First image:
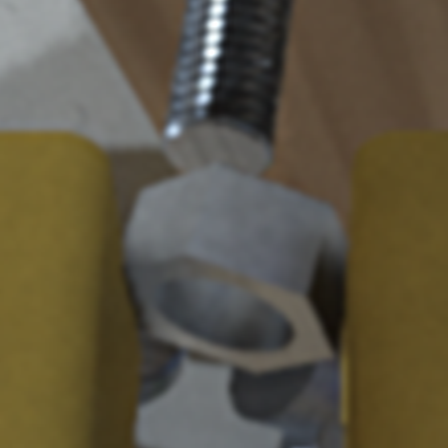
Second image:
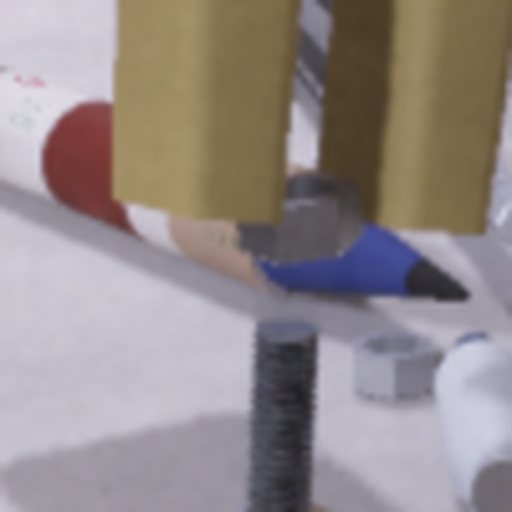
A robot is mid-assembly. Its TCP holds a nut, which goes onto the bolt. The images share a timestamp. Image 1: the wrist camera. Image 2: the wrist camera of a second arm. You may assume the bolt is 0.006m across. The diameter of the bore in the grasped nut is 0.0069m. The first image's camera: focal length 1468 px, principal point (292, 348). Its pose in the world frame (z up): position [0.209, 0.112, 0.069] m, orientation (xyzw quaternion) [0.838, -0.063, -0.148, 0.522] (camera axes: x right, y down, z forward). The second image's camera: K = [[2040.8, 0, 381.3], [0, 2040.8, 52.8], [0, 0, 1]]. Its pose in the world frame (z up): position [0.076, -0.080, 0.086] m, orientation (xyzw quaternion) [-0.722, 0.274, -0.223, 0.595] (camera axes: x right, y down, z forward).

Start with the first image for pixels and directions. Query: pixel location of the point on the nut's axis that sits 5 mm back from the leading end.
(224, 315)
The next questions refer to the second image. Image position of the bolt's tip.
(286, 327)
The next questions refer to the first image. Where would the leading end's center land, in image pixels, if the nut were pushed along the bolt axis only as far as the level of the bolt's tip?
(268, 118)
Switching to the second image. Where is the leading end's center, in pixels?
(301, 245)
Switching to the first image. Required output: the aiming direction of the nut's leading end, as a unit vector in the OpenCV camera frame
[0.26, -0.87, 0.42]
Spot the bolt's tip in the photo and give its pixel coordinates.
(216, 154)
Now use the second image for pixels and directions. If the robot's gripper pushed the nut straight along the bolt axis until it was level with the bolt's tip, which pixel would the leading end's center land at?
(298, 314)
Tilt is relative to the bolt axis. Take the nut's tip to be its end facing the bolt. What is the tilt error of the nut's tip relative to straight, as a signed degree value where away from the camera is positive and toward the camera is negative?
+4°
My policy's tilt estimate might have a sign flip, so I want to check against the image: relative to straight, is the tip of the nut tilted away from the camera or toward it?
The tip is tilted away from the camera.
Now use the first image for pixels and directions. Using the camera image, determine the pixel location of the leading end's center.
(253, 225)
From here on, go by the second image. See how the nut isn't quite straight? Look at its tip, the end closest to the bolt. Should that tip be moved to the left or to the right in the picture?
Left
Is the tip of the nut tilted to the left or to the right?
The tip is tilted to the right.
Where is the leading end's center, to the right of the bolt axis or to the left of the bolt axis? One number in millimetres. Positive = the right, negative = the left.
1
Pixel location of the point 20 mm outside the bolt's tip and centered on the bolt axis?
(297, 99)
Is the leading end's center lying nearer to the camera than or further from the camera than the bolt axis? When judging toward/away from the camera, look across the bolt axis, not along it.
Further
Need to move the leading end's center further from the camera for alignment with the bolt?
No
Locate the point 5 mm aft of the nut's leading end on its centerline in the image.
(296, 191)
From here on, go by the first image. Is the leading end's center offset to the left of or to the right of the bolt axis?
Right
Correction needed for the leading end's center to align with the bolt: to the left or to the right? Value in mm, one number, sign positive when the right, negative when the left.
-2
